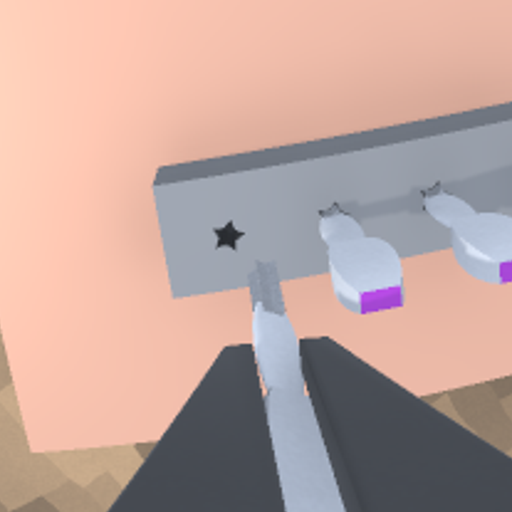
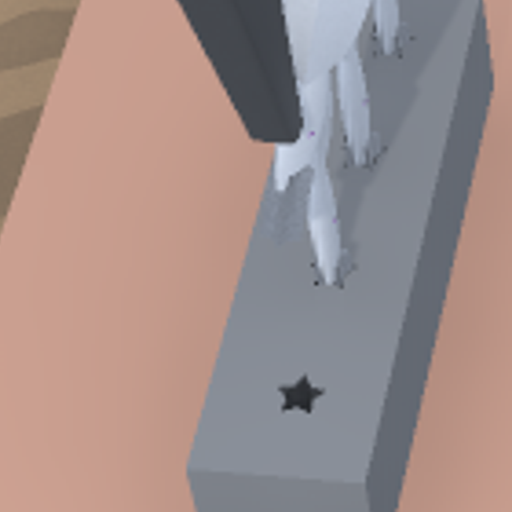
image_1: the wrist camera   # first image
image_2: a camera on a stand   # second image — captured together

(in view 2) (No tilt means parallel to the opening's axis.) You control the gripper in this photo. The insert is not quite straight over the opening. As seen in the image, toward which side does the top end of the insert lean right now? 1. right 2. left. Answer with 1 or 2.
1
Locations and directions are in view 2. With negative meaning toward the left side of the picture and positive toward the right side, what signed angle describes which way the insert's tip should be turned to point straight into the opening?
+13°
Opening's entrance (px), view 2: [300, 395]
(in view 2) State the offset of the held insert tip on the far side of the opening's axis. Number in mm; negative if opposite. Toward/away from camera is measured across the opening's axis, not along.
4.3
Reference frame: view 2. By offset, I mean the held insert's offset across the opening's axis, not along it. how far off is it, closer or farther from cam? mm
farther, 4.3 mm
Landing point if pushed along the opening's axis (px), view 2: [306, 362]
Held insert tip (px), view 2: [280, 233]
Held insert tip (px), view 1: [263, 270]
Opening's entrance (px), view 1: [228, 236]
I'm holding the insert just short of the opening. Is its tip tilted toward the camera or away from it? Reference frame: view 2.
Away from the camera.
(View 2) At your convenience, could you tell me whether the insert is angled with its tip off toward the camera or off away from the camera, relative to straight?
Away
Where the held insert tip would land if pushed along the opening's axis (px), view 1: [255, 230]
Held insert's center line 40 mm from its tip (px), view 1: [298, 473]
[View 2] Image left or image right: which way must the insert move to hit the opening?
Image left
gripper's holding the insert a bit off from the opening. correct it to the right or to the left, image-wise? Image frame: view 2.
to the left
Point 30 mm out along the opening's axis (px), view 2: [264, 219]
